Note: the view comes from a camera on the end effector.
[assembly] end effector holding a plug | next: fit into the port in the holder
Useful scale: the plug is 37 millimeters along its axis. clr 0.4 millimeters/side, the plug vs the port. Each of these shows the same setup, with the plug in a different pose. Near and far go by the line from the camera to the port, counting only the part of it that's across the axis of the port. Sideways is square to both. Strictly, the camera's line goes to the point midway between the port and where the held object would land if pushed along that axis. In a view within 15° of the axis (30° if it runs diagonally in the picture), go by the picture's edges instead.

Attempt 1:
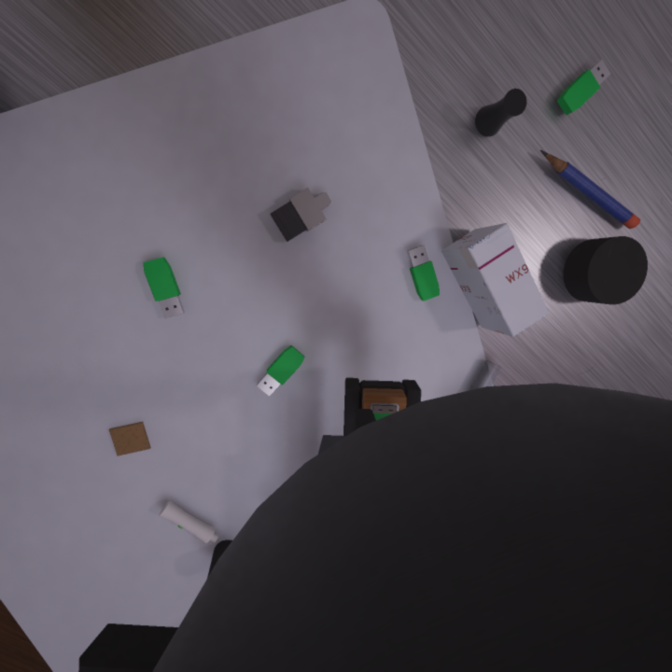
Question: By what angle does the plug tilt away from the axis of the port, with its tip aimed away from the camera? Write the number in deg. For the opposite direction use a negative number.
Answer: -2
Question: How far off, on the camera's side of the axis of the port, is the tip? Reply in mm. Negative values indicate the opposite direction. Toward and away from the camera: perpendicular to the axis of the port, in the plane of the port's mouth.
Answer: 0.2
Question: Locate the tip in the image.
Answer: (384,409)
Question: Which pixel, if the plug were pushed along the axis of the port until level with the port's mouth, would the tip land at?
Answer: (384,409)
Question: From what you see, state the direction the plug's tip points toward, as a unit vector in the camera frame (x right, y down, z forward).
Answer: [0.04, -0.20, 0.98]
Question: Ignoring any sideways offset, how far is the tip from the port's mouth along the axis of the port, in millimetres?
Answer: 0.3 mm

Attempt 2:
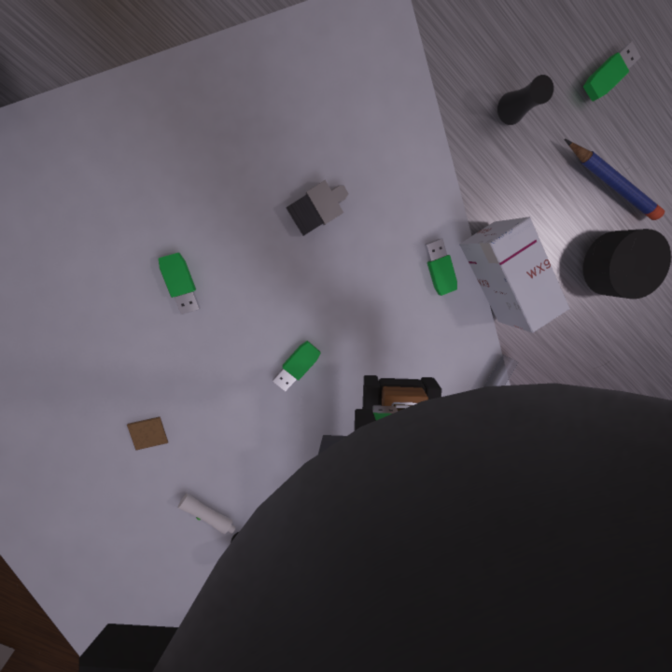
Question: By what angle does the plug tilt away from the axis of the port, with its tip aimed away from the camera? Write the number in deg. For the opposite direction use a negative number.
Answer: 0
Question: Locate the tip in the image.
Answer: (384,409)
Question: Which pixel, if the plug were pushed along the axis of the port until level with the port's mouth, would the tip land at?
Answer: (384,409)
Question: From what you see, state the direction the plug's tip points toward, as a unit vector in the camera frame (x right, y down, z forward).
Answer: [0.04, -0.20, 0.98]
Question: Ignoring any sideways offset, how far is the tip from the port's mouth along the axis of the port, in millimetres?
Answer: 0.1 mm

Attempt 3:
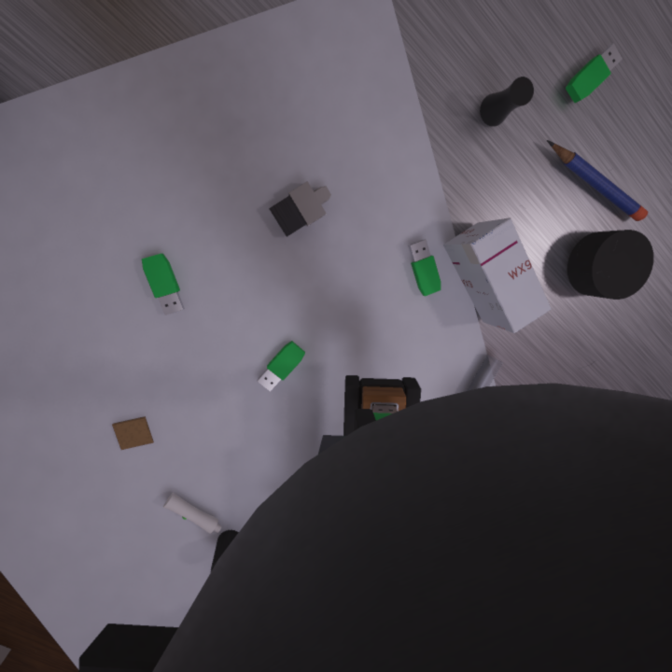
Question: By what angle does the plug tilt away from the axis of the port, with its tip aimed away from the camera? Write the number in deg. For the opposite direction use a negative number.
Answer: 0
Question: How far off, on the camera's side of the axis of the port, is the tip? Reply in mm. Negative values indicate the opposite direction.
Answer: 0.0
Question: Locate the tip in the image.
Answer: (384,409)
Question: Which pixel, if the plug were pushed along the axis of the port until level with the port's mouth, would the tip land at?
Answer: (384,408)
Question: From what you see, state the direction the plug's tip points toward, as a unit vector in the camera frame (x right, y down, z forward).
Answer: [0.04, -0.20, 0.98]
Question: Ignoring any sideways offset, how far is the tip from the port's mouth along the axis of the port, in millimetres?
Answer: 1.0 mm

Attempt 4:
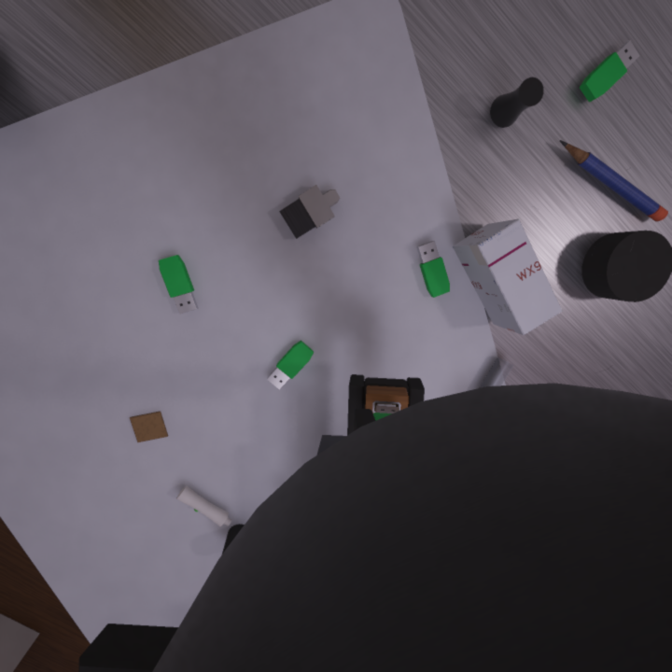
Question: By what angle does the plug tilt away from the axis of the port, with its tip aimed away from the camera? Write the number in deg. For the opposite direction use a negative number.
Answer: 0
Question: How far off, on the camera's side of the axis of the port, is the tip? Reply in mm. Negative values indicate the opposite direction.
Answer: 0.1
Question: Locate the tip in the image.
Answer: (387,410)
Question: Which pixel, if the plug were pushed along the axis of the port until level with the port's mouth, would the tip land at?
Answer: (387,407)
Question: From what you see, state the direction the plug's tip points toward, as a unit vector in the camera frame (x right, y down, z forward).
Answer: [0.10, -0.19, 0.98]
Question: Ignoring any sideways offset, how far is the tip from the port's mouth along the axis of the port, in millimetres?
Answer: 3.5 mm

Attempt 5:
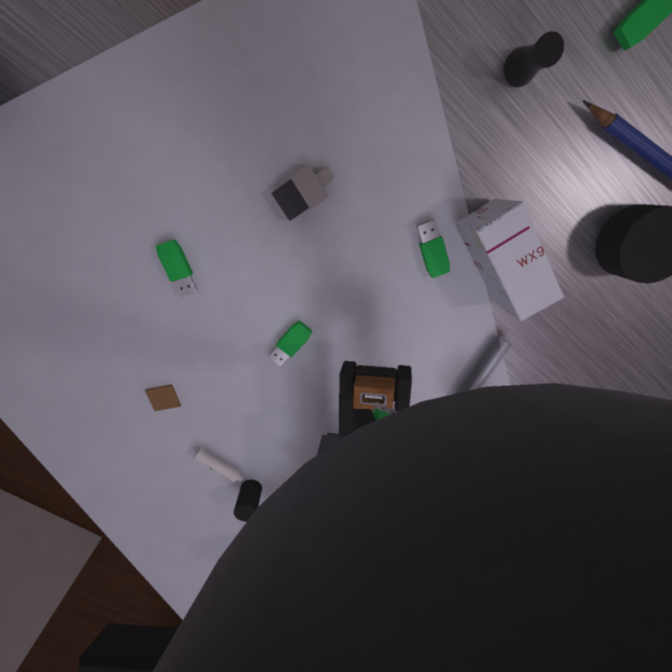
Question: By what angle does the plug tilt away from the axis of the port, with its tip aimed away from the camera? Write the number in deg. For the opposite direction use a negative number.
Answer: 10
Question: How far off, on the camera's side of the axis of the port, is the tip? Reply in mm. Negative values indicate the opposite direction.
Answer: 1.9
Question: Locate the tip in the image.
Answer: (384,409)
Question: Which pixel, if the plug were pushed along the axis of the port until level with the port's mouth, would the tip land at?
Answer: (385,397)
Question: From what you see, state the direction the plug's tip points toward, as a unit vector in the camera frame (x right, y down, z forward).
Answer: [0.04, -0.20, 0.98]
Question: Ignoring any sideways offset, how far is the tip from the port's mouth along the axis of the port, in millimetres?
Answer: 12.3 mm

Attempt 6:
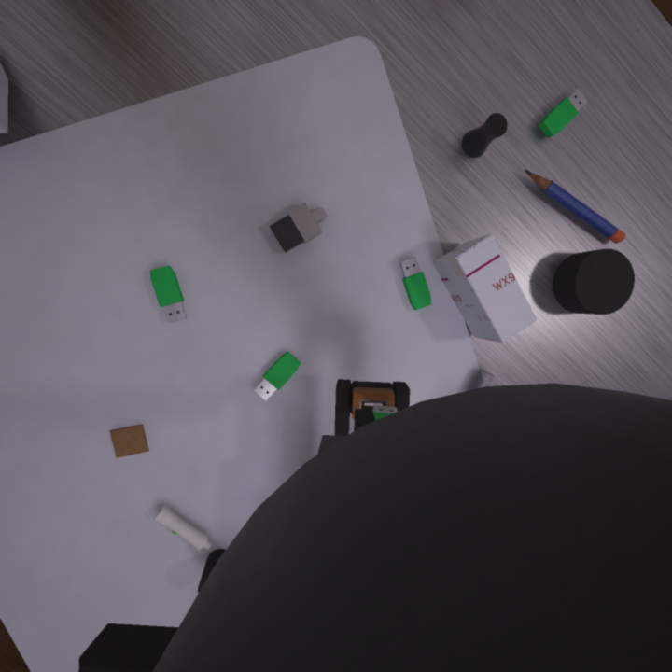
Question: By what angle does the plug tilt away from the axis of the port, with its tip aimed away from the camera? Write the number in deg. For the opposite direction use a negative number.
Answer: -7
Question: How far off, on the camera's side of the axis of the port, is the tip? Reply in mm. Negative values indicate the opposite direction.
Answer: -1.3
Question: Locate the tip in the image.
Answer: (384,409)
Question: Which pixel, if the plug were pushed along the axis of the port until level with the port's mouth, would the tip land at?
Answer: (383,406)
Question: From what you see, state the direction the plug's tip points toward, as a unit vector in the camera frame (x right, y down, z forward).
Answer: [0.04, -0.20, 0.98]
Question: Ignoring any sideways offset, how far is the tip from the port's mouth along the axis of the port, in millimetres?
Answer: 5.5 mm

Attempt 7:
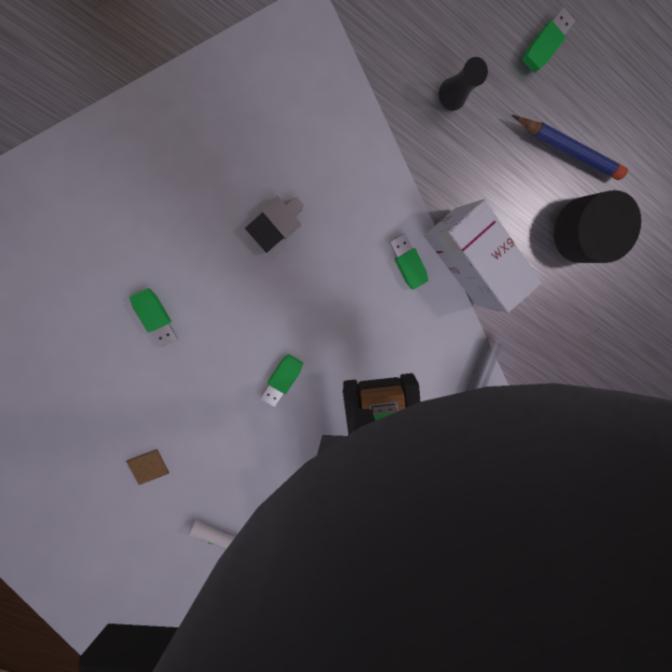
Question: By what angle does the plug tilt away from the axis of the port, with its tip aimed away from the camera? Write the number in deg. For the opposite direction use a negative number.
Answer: 0
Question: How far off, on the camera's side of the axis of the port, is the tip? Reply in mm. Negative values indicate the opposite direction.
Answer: -0.2
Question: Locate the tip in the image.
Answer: (384,409)
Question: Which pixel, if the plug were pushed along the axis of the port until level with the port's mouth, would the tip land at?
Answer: (384,409)
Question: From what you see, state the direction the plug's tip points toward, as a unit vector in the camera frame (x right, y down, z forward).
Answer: [0.04, -0.20, 0.98]
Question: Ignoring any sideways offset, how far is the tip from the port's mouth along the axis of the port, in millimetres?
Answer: 0.2 mm

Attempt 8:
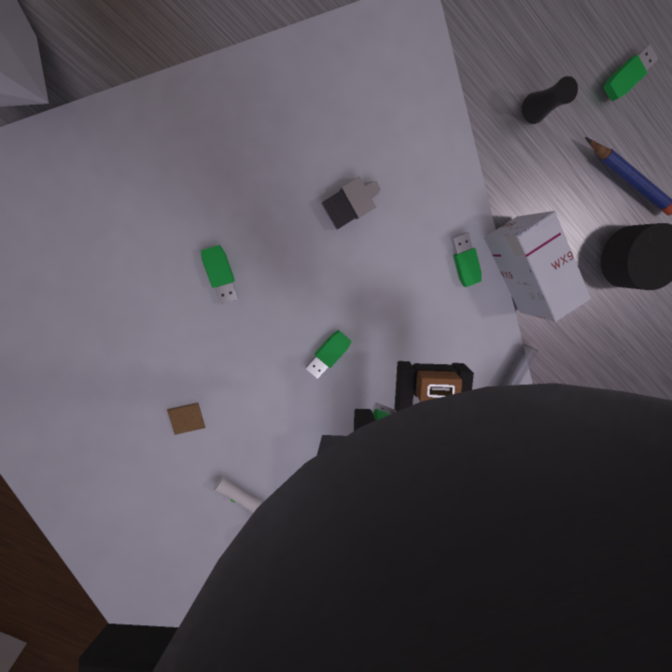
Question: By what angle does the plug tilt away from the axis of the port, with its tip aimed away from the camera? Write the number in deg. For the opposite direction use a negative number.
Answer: 0
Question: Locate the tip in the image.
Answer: (384,409)
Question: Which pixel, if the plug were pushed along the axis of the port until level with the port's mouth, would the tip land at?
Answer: (382,399)
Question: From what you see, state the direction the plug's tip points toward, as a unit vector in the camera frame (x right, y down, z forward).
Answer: [0.04, -0.20, 0.98]
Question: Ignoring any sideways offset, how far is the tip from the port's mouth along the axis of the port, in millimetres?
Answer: 14.1 mm
